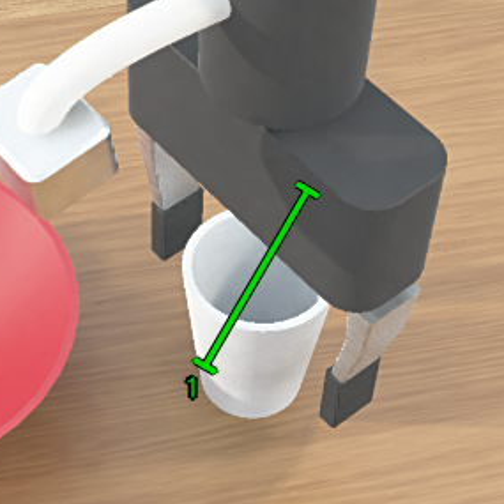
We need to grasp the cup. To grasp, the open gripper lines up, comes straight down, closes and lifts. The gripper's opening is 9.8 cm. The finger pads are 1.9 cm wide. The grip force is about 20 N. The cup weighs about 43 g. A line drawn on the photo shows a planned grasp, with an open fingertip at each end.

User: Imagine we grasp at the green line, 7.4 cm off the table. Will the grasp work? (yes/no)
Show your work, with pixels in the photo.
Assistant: Open fingertips: (204, 366) and (307, 190)
Way in: clear.
The fingers overlap it by 0.5 cm from their tips.
Width at the pads: 6.1 cm
Once gripped, the pads press on it head-on.
Weight: about 43 g
Center of mass: (255, 325), 0.1 cm horizontally from the middle of where it's gripped
The pads can hold that.
Answer: yes
